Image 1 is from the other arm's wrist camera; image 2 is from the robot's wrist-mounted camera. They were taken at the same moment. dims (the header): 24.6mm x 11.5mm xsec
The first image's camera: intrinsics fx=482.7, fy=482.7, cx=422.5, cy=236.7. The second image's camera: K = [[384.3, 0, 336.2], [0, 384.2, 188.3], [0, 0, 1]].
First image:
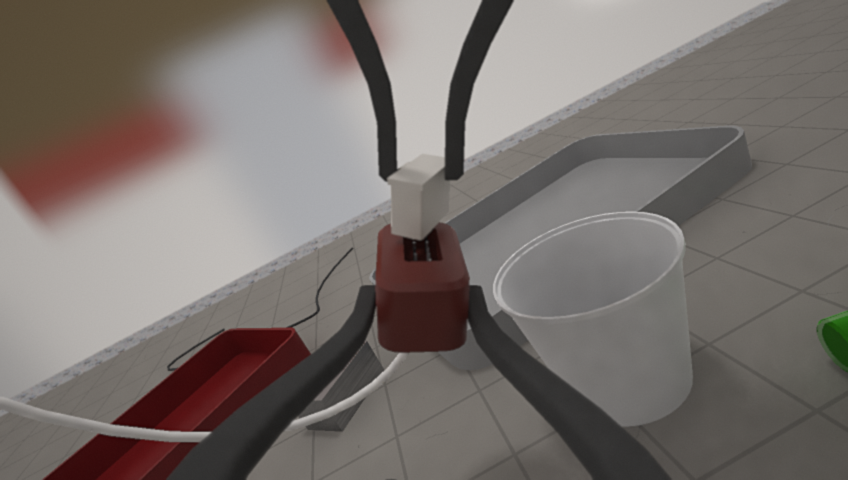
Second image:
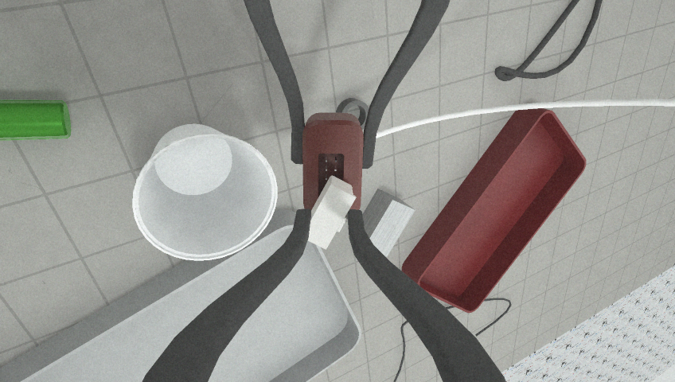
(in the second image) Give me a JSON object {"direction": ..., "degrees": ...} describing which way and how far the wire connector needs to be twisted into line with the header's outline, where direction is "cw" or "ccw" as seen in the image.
{"direction": "ccw", "degrees": 27}
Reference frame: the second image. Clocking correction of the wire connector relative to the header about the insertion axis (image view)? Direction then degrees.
CCW 27 deg
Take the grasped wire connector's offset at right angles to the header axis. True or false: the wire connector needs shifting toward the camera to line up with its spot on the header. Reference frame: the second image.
True
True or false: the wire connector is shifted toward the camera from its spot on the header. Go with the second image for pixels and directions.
False
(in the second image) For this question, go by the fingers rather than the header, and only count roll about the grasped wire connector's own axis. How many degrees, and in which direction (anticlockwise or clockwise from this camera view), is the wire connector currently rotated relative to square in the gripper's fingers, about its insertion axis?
27°, clockwise
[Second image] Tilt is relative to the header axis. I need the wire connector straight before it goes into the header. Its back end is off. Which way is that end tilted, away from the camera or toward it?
Toward the camera.
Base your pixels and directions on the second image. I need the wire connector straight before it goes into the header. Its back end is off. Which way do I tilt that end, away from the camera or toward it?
Away from the camera.
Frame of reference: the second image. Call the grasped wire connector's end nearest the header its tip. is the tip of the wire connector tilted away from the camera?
yes
